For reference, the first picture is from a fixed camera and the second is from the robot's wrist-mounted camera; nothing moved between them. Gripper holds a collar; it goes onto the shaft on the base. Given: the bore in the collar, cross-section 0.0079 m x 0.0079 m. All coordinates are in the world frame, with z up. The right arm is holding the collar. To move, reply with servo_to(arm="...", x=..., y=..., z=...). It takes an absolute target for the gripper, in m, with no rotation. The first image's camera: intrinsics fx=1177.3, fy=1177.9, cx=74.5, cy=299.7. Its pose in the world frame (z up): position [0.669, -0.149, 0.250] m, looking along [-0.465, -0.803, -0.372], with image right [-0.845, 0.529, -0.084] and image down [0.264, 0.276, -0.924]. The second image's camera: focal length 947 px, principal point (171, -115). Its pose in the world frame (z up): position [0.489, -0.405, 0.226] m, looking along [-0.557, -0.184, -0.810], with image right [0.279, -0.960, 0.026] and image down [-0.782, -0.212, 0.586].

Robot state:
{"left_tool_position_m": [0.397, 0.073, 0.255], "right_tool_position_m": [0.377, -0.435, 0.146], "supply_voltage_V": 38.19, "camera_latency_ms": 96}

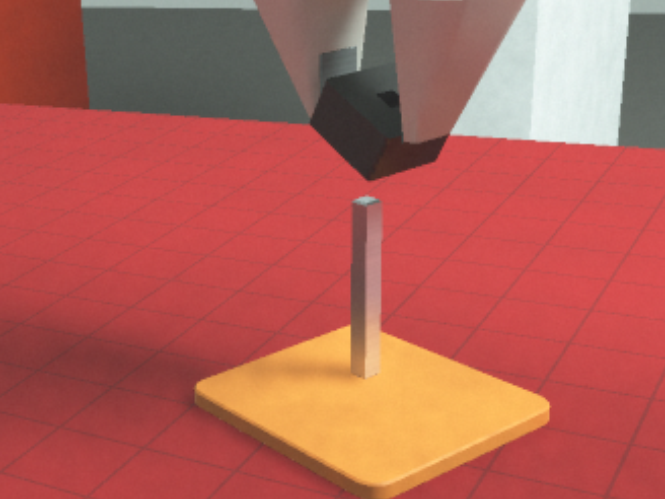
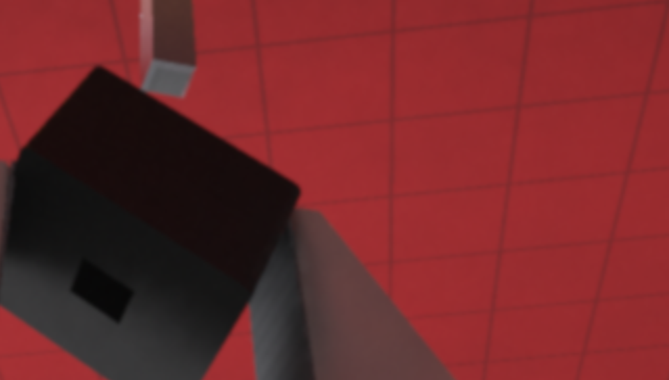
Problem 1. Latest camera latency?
96 ms
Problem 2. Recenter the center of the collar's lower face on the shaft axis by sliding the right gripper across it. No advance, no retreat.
servo_to(arm="right", x=0.379, y=-0.436, z=0.146)
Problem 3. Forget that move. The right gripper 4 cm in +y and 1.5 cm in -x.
servo_to(arm="right", x=0.362, y=-0.395, z=0.146)
